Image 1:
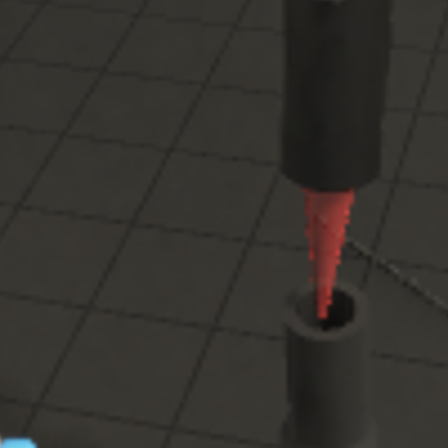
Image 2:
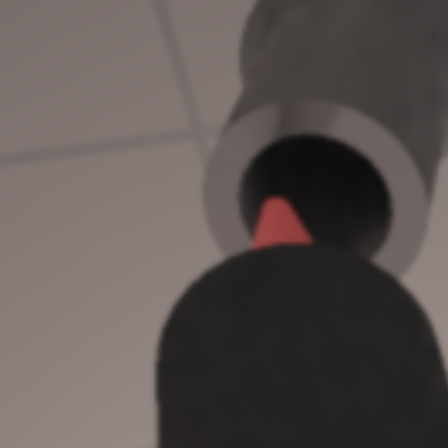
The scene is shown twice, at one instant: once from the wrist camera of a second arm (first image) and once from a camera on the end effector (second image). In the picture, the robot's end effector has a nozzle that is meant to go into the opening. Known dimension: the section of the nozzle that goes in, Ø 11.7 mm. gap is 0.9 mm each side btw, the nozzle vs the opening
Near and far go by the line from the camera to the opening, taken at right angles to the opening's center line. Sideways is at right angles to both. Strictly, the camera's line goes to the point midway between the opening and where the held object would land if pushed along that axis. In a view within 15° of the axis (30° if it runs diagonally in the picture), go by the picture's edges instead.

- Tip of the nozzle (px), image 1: (320, 314)
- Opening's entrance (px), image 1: (326, 308)
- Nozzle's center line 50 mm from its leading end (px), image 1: (332, 114)
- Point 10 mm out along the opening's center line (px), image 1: (325, 276)
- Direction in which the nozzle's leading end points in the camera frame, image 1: [-0.07, 0.82, 0.57]
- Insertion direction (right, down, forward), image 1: [0.00, 0.73, 0.69]
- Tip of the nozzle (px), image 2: (276, 211)
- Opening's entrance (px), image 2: (316, 206)
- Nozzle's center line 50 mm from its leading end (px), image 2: (312, 433)
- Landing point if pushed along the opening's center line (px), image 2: (278, 206)
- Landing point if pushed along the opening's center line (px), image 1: (320, 318)
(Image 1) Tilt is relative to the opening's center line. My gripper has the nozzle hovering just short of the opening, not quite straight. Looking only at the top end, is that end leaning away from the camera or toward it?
Away from the camera.
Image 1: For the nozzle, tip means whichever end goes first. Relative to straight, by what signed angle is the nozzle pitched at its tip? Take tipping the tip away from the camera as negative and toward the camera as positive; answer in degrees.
+8°
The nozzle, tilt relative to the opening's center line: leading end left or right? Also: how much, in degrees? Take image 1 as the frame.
Left, 4°
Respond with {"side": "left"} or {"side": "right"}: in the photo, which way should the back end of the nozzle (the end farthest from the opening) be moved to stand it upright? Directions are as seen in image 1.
{"side": "left"}
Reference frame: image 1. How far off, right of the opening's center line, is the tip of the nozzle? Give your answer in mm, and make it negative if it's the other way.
-1.3
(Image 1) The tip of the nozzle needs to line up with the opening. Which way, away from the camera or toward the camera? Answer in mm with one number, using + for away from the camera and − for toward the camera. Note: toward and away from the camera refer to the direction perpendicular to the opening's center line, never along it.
3.0
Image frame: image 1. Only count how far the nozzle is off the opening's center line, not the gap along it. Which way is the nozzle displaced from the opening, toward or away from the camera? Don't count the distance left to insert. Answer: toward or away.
toward
